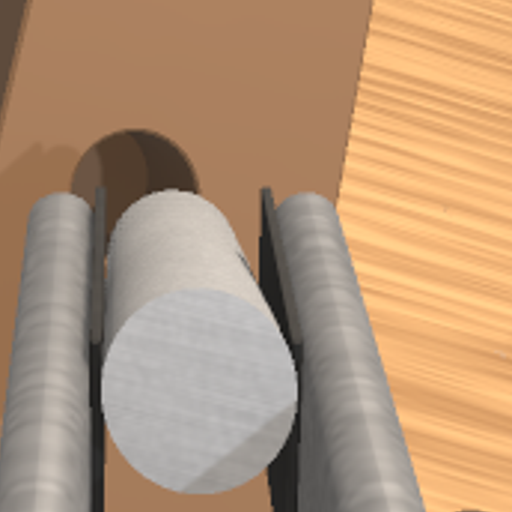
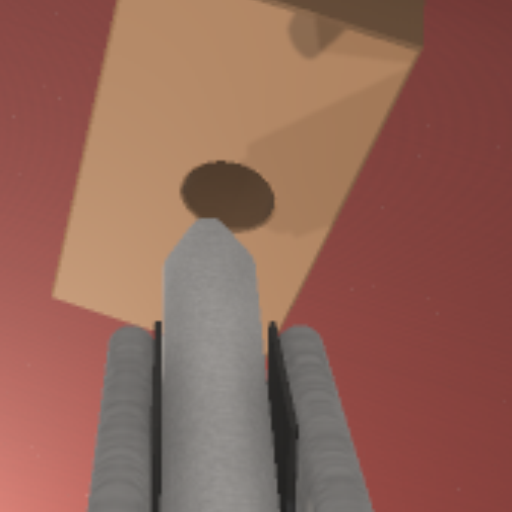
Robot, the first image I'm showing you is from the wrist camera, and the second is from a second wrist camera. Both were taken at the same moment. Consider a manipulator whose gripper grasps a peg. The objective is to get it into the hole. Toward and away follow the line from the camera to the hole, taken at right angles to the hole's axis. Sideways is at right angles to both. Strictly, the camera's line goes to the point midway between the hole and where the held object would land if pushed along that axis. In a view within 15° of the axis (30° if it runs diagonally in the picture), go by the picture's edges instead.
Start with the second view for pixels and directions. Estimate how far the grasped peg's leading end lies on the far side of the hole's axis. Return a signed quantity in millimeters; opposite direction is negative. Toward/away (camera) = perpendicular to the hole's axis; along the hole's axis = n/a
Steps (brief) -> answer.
The second view: tip at (207, 230), hole at (228, 197)
The first view: tip at (170, 243), hole at (134, 198)
Let g be the gap along the axis, d the offset away from the second view's camera, and s the offset to the right in the second view
s ≈ -1.7 mm
In the second view it looks 5.4 mm out along the axis: 0.71 g + 0.7 d + 0.01 s = 5.4
In the first view it looks 2.4 mm across the axis (down is positive): -0.95 d + 0.3 s = 2.4
Solving: g = 10.6 mm, d = -3.1 mm
Final answer: -3.1
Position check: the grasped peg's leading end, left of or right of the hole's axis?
left
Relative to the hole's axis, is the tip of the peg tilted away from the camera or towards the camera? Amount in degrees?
away, 4°
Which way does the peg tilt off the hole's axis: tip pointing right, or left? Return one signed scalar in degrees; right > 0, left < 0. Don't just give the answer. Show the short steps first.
Tip at (207, 230)
30 mm back along its center line: (215, 408)
If it were straight, that would be at (159, 407)
The difference has a component of 54.2 px right
At about 8.33 px/mm, that's 54.2 / 8.33 = 6.5 mm
Its back end leans asin(6.5 / 30) = 13° that way, so its tip points left
Final answer: -13
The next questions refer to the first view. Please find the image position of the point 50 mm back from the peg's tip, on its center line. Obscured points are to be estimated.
(196, 378)
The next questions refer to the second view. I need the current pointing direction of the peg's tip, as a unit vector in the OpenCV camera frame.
[0.00, -0.58, 0.82]
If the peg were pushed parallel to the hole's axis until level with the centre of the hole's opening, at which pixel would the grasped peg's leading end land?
(221, 181)
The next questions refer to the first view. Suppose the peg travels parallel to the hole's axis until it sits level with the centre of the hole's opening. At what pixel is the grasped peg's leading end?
(145, 229)
